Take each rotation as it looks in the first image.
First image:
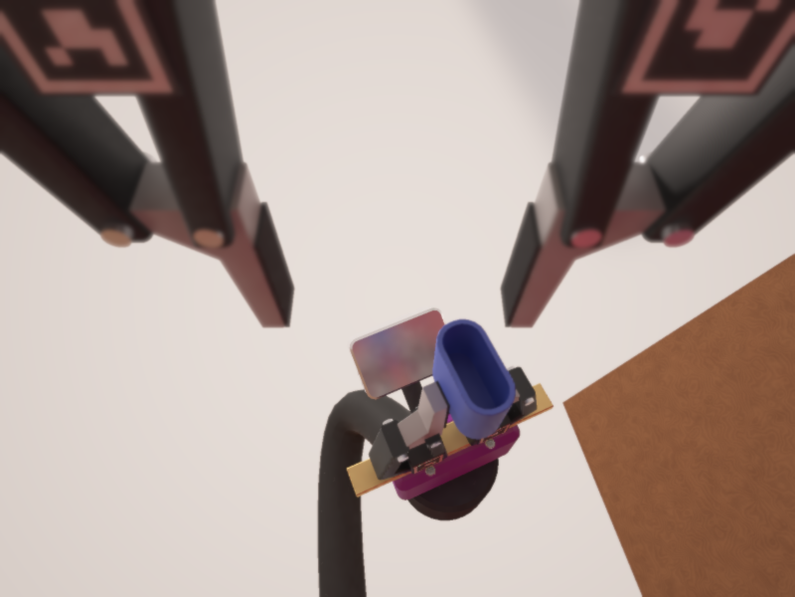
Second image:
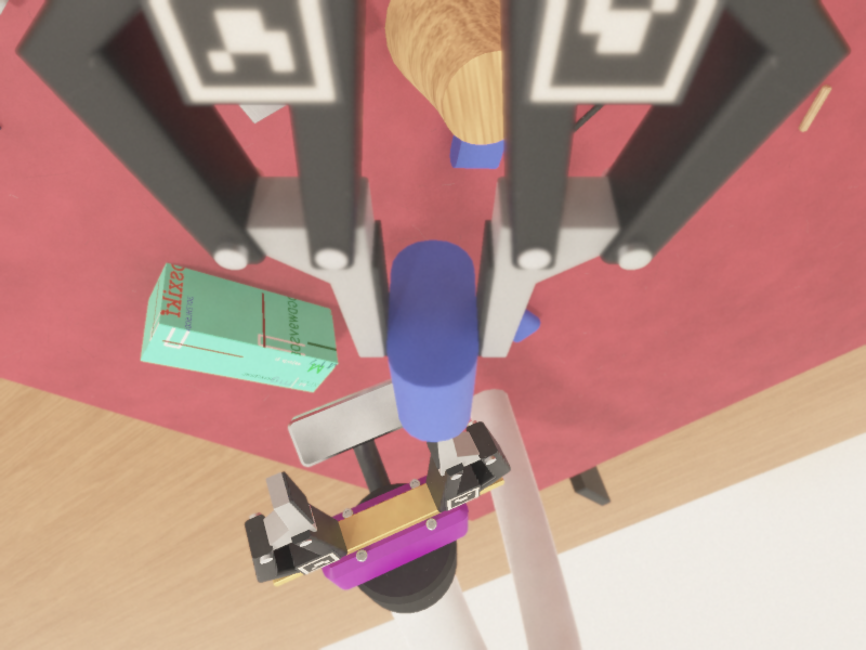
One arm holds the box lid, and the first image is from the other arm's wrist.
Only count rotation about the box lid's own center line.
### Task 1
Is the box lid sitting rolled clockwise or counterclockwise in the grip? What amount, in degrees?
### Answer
0 deg
